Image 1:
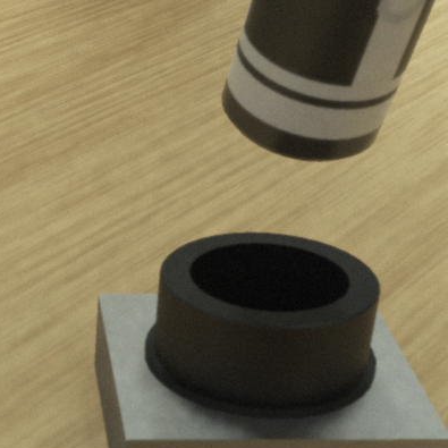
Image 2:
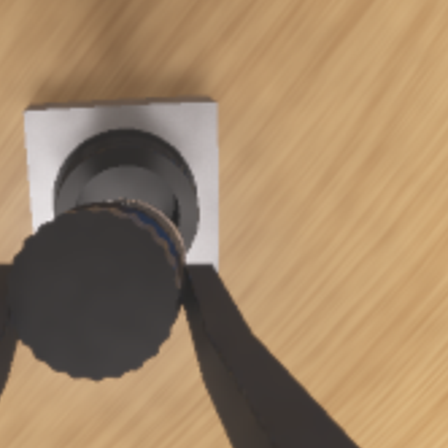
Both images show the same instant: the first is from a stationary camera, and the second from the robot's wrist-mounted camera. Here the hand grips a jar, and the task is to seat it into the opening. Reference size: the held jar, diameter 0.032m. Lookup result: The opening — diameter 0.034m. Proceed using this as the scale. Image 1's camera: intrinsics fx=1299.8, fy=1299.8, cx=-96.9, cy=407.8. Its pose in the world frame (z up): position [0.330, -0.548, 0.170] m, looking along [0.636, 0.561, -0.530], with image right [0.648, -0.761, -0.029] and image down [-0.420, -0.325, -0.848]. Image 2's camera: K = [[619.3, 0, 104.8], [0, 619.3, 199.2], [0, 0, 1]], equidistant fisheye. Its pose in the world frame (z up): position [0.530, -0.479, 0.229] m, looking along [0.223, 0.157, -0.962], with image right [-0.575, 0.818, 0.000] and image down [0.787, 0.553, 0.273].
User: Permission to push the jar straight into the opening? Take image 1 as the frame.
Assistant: No. Tilt the jar's back end 10.6 degrees to the left and 13.0 degrees away from the viewer, pivoting on its leading end. Move the jar 1.4 mm to the left. Then push it straight in.
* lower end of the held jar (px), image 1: [296, 120]
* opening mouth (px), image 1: [268, 275]
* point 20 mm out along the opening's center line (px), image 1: [280, 190]
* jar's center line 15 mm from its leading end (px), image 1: [320, 55]
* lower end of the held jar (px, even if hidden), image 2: [125, 259]
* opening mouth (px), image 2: [126, 218]
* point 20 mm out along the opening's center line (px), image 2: [129, 239]
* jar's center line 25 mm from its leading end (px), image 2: [113, 272]
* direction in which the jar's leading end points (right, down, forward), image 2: [0.14, -0.02, 0.99]
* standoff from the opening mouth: 35.2 mm
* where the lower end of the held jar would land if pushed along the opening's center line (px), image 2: [122, 219]
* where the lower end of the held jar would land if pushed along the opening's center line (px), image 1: [275, 275]
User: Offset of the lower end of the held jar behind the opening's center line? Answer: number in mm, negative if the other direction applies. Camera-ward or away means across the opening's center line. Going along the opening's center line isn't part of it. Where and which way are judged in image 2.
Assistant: 0.2
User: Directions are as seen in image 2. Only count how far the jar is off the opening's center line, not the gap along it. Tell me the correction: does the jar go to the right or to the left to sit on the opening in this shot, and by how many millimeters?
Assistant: To the right, 1.5 millimeters
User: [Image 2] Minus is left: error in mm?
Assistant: -1.5 mm
